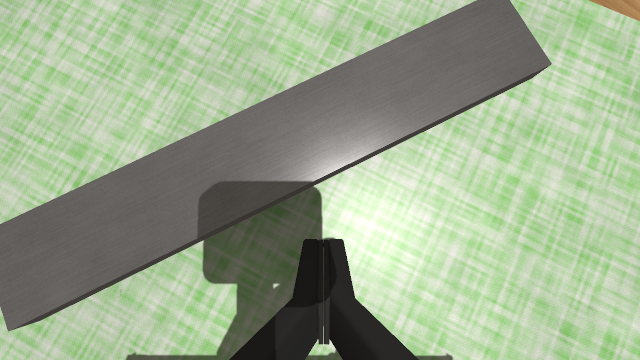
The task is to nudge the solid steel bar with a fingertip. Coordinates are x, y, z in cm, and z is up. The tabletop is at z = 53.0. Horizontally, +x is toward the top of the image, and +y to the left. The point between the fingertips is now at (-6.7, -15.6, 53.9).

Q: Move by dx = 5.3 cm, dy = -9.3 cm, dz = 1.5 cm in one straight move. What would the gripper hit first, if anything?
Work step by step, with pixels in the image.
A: Path of the gripper's tip: (323, 260) to (553, 129)
Height above the table: 0.9 cm to 2.4 cm
Nothing is in the way.
Answer: Nothing
